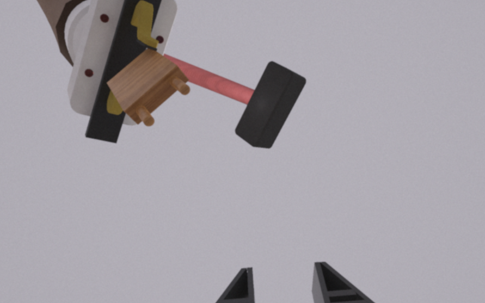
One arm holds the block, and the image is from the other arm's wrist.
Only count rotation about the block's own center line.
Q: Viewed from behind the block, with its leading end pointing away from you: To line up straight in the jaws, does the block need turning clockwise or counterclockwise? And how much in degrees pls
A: 31° clockwise
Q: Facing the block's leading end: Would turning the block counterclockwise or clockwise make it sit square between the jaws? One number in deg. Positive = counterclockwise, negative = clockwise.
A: 31
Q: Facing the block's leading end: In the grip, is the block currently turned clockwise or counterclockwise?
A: clockwise
